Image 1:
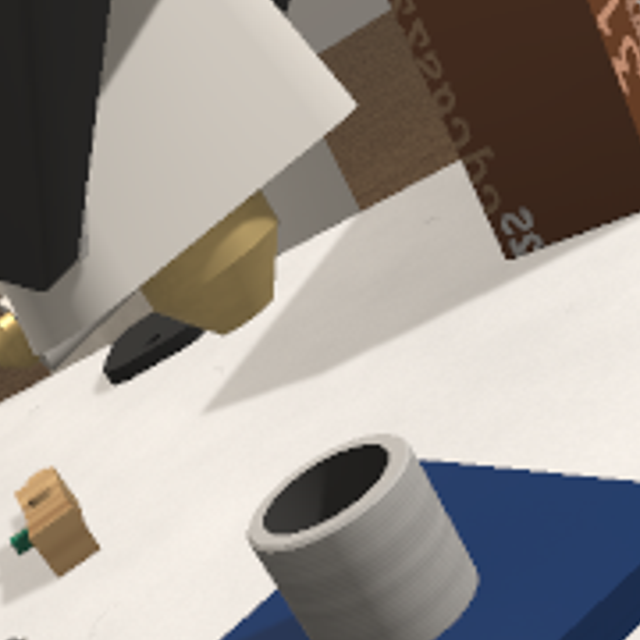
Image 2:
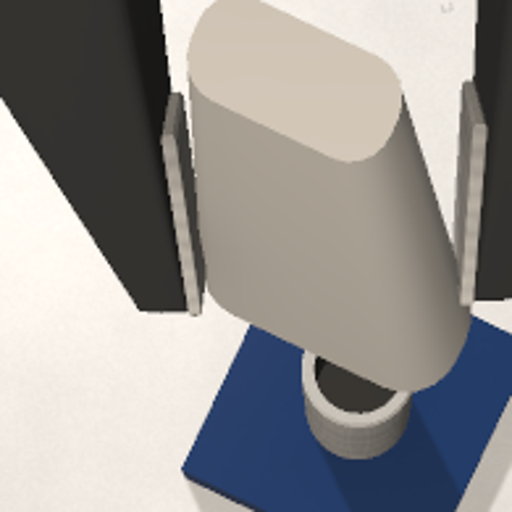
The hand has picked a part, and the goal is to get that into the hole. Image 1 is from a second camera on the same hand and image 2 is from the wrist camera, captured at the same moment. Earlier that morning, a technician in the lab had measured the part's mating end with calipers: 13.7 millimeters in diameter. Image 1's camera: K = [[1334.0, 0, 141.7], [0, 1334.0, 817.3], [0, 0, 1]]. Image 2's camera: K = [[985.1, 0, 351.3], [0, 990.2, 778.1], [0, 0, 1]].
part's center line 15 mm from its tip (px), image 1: (155, 170)
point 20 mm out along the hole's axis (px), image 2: (360, 308)
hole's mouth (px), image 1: (324, 489)
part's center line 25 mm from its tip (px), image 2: (324, 234)
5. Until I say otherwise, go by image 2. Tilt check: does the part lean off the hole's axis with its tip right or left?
right
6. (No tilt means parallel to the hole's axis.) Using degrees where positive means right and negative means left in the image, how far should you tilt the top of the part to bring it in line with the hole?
4°
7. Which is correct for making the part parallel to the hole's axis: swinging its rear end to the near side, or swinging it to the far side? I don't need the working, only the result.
far side
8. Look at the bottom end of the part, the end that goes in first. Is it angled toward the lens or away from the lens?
away
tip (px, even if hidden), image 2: (340, 314)
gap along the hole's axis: 17.9 mm
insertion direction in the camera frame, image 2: [0.00, 0.00, 1.00]
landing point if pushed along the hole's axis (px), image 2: (341, 368)
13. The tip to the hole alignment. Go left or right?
right
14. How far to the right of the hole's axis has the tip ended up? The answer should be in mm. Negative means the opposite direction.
-2.7
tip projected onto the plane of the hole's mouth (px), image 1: (336, 472)
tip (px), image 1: (247, 316)
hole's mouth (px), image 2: (358, 369)
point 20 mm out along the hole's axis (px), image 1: (221, 313)
